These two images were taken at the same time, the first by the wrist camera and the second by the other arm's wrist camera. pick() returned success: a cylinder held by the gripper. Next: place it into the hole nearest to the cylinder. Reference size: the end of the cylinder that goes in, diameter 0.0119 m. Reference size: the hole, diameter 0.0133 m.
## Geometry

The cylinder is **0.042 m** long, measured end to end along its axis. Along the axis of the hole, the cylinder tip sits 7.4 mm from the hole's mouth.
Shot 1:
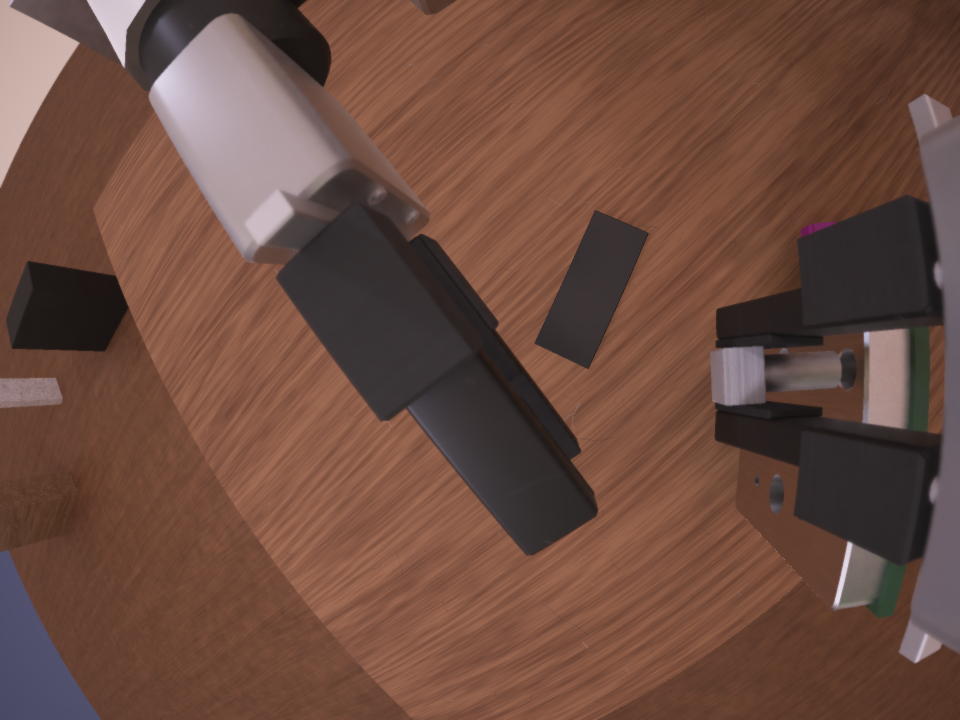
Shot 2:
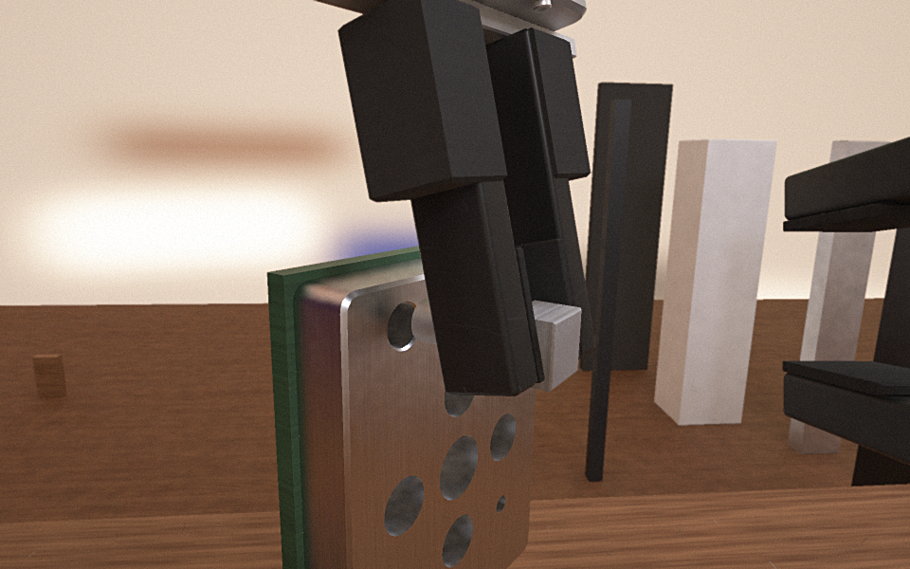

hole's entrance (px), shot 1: (846, 369)
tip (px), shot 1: (833, 369)
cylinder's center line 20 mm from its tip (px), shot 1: (781, 372)
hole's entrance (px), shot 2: (404, 326)
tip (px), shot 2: (424, 319)
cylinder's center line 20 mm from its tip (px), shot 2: (486, 332)
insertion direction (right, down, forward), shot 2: [-0.80, -0.14, 0.58]
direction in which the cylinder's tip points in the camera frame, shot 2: [-0.84, -0.13, 0.53]
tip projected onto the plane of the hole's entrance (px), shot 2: (404, 315)
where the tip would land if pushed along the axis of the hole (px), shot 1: (850, 369)

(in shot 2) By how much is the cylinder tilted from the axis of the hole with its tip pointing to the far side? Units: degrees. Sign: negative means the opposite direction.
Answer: -3

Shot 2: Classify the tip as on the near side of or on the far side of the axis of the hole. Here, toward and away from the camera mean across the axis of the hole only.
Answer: near side

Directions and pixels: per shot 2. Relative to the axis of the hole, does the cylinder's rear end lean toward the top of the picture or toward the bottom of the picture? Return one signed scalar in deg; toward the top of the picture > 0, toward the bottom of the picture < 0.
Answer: 1

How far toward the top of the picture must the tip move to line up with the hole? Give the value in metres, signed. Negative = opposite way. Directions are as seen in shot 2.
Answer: -0.0030

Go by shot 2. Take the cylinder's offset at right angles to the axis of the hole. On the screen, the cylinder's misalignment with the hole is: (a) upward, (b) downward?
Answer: (a) upward

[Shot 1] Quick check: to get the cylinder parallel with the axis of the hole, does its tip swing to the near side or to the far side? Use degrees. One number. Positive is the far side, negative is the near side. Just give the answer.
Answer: 0
